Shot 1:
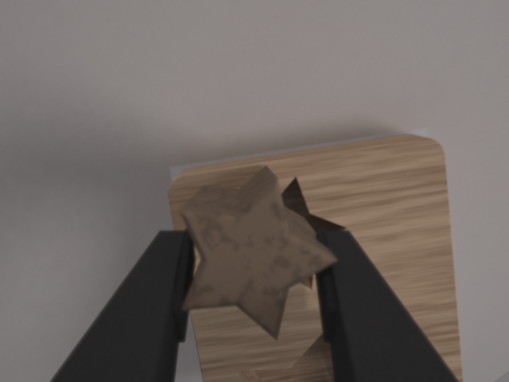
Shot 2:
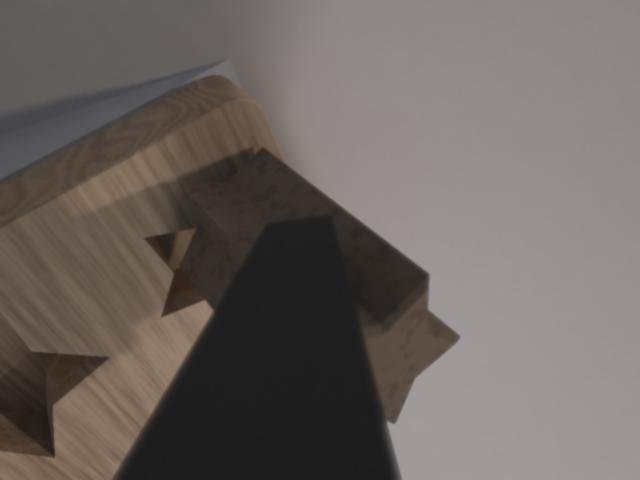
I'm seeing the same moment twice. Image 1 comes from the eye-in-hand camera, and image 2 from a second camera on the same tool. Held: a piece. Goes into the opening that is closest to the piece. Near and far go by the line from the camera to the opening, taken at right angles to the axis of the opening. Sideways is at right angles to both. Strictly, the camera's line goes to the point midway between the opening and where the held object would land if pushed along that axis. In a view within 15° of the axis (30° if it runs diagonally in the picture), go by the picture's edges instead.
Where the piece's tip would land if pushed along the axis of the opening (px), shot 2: [233, 210]
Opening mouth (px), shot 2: [218, 260]
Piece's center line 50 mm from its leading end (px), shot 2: [341, 319]
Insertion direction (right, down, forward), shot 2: [-0.45, -0.50, 0.74]
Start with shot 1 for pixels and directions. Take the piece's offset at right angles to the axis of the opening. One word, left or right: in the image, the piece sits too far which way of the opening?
left
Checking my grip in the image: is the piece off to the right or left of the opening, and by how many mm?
Left, 12.2 mm
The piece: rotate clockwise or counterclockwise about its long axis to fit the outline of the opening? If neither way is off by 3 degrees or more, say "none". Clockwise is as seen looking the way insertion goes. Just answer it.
Counterclockwise
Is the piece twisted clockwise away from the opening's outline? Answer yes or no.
Yes
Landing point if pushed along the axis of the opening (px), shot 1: [248, 216]
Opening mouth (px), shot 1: [285, 237]
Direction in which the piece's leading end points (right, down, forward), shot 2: [-0.53, -0.47, 0.70]
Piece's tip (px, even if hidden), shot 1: [248, 217]
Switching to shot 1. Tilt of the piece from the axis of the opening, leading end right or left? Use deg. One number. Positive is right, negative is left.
-1.3
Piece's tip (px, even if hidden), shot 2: [235, 214]
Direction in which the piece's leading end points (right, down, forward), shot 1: [-0.02, -0.10, 1.00]
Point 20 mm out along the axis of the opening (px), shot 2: [244, 301]
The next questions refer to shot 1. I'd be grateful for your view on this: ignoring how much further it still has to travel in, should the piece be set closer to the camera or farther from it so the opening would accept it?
farther
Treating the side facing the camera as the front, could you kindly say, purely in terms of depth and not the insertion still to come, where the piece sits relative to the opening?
In front of it
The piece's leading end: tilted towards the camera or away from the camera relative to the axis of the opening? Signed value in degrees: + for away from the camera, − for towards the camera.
5.2
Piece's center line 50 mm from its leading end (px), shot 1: [249, 246]
